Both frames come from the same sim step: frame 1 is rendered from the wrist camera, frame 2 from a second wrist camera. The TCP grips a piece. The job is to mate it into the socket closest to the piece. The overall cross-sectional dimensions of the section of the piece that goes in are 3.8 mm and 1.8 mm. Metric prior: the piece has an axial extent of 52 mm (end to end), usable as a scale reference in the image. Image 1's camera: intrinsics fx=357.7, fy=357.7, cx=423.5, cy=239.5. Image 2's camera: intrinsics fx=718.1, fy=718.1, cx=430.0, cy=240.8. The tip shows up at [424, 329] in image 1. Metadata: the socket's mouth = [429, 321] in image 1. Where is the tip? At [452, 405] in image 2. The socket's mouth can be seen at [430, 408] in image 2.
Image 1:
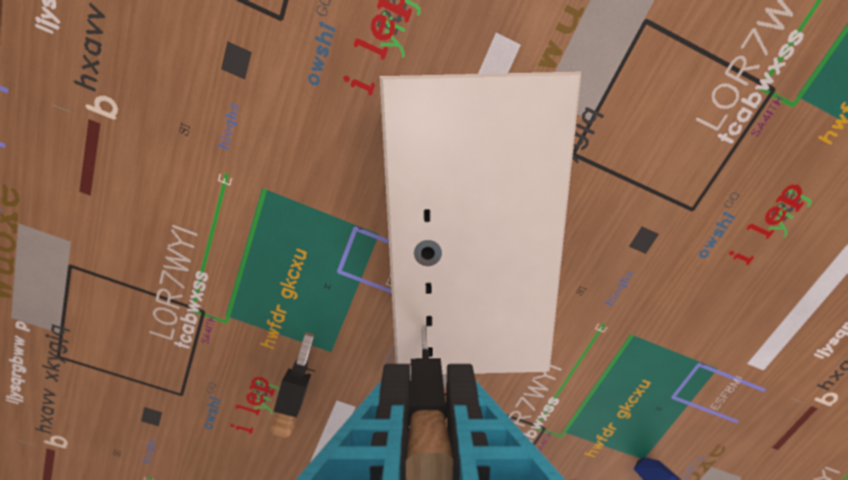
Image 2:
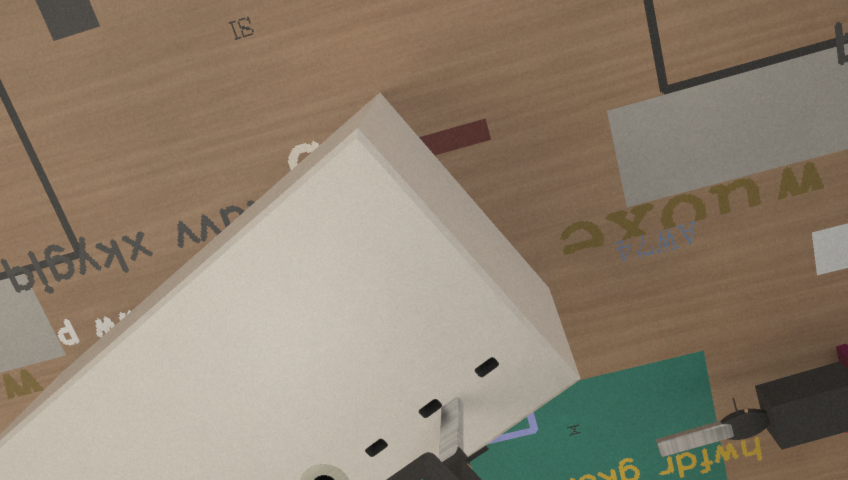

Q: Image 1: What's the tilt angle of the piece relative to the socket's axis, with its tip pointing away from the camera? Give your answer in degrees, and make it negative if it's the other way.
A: +1

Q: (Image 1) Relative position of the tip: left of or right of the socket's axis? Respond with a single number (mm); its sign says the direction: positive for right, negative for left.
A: -2

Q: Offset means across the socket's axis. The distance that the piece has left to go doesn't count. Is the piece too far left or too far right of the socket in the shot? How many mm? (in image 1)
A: Left, 2 mm

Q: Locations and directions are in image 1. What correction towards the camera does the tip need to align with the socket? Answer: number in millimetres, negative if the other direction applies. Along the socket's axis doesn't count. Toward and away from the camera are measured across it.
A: +3

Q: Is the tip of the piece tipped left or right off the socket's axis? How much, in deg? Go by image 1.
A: left, 1 degree
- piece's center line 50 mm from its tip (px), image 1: [429, 464]
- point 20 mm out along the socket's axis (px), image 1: [430, 359]
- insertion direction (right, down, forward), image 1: [-0.01, -0.32, 0.95]
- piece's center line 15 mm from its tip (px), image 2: [450, 462]
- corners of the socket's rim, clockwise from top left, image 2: [416, 411], [435, 397], [443, 405], [425, 419]
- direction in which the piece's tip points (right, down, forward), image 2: [0.04, -0.33, 0.94]
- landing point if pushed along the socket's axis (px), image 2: [452, 405]
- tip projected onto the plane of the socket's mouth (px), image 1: [424, 329]

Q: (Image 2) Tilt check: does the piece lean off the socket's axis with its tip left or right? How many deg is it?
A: right, 1 degree
